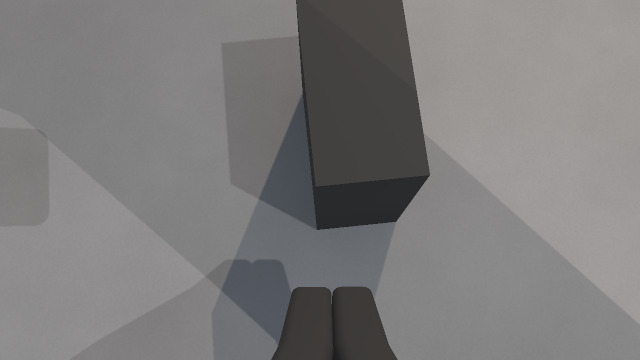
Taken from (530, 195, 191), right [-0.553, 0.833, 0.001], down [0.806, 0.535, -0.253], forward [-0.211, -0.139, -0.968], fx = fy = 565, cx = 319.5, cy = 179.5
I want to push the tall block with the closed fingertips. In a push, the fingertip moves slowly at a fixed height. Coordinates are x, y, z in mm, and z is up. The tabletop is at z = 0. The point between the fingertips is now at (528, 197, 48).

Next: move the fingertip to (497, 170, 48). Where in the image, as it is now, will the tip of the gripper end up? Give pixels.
(312, 166)

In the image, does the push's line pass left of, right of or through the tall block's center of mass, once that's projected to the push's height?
Left of it

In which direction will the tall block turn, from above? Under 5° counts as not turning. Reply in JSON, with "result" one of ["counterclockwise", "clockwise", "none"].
{"result": "clockwise"}
